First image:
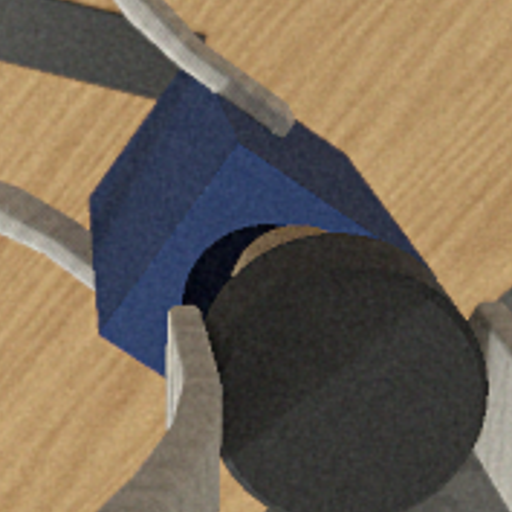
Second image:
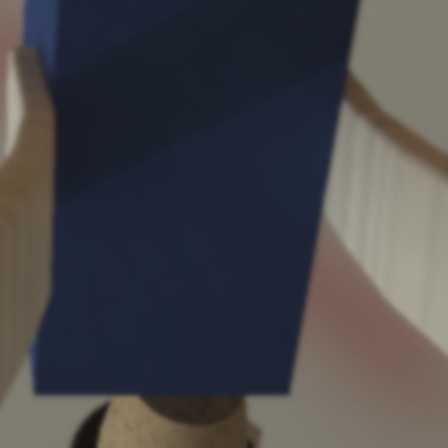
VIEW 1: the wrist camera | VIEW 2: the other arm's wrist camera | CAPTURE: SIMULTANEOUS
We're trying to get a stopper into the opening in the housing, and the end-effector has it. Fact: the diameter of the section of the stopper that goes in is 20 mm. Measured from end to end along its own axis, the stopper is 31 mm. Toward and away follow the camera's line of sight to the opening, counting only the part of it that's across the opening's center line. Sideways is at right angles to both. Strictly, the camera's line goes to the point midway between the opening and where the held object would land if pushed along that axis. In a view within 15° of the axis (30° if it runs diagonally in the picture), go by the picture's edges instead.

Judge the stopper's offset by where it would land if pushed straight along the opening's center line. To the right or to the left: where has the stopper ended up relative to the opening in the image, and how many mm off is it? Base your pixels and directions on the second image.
To the right, 6.6 mm
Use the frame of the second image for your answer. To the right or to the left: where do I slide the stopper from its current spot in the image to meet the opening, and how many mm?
To the left, 6.6 mm
